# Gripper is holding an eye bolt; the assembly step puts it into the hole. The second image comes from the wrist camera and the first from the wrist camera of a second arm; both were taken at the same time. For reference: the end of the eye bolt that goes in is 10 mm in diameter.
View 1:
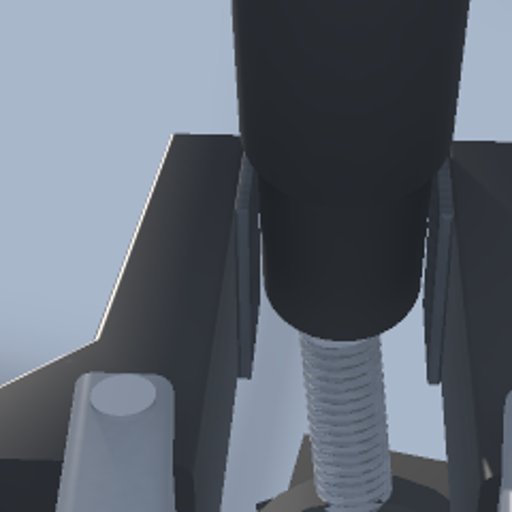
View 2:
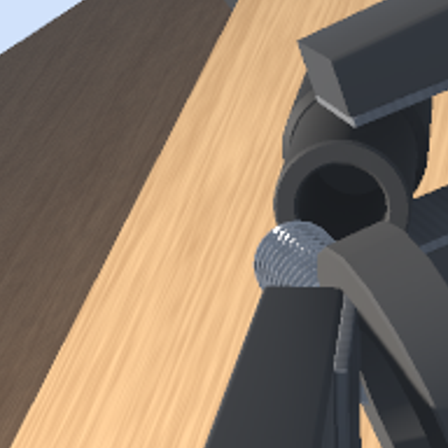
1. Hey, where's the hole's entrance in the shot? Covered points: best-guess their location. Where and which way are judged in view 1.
[342, 278]
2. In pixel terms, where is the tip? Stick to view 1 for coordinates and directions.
[338, 321]
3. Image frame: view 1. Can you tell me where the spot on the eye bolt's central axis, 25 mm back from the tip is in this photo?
[353, 485]
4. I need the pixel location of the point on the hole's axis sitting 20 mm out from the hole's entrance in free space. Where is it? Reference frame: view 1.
[339, 378]
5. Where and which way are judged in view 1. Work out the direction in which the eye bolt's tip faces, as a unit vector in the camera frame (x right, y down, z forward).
[-0.09, -0.85, -0.52]
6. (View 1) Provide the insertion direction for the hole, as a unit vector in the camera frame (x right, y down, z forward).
[-0.01, -0.59, -0.81]
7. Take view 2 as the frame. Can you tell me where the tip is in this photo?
[293, 260]
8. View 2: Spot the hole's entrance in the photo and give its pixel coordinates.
[341, 208]
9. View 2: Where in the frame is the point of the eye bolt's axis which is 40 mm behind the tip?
[420, 399]
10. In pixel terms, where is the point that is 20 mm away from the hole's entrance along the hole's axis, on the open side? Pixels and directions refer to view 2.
[328, 268]
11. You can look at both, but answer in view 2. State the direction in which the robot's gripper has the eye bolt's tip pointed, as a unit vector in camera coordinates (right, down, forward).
[-0.36, -0.44, 0.82]
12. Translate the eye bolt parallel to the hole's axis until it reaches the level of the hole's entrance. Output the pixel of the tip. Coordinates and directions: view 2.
[305, 217]
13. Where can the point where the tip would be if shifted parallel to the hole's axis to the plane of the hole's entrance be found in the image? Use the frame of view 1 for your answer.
[340, 244]
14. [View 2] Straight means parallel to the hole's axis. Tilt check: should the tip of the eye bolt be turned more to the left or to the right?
right
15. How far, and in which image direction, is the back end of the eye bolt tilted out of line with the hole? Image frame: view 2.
21.9° to the right
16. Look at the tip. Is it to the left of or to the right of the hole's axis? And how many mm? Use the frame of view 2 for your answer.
Left, 4.0 mm
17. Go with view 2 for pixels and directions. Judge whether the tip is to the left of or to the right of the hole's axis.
Left
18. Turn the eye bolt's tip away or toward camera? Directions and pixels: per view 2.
toward
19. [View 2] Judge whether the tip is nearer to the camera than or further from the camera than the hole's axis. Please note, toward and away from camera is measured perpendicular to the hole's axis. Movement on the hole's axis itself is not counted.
Further
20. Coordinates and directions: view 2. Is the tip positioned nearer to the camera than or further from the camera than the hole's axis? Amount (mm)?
Further, 2.3 mm
